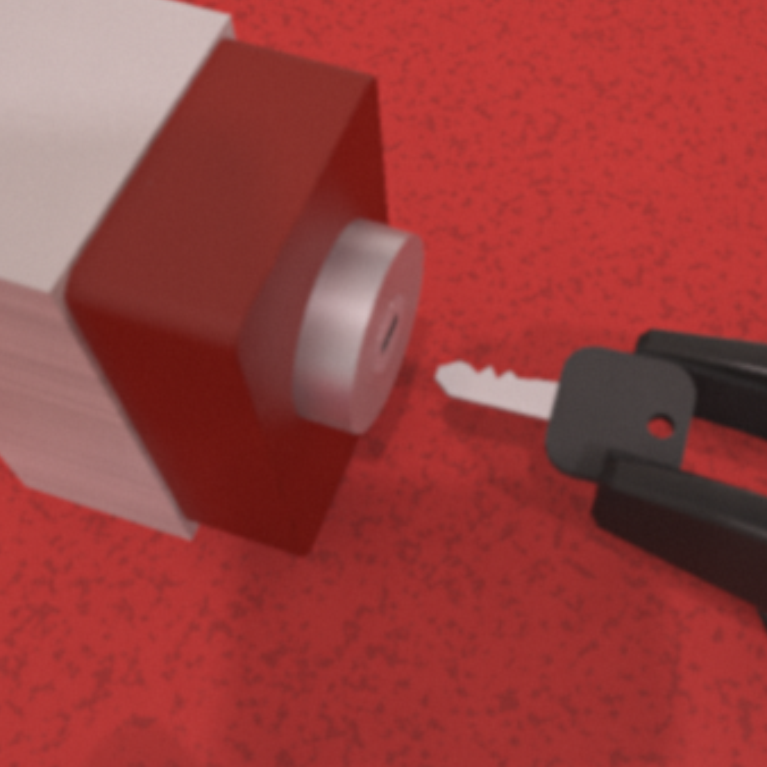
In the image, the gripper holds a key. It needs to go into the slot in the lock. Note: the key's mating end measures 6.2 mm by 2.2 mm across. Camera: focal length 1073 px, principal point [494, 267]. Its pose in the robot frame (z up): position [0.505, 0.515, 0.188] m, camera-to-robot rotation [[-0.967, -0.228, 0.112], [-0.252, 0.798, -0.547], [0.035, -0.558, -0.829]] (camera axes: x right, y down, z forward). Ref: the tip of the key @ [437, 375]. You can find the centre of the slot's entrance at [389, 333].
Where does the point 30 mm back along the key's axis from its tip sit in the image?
[625, 420]
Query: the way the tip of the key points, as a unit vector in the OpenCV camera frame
[-0.96, -0.22, 0.15]
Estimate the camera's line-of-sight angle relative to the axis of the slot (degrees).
78 degrees
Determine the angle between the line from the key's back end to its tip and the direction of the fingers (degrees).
4 degrees
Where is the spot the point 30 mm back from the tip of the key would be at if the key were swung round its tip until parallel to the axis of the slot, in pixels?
[623, 429]
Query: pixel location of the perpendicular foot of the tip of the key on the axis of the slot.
[434, 346]
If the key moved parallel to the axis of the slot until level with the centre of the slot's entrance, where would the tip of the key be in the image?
[395, 362]
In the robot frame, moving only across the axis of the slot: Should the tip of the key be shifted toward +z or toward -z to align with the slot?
+z
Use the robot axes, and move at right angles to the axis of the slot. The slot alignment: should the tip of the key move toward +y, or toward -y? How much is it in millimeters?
+y, 1.2 mm
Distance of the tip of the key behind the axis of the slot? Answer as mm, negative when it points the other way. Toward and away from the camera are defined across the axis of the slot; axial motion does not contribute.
10.3
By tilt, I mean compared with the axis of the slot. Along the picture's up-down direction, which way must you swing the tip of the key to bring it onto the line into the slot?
Upward
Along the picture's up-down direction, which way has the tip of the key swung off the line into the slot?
Downward
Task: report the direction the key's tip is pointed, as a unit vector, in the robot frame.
[1.00, -0.01, -0.04]
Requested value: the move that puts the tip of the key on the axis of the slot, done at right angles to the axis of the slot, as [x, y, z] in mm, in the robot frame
[0.1, 1.2, 11.0]
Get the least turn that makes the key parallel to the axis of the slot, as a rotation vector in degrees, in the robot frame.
[0, -2, -2]
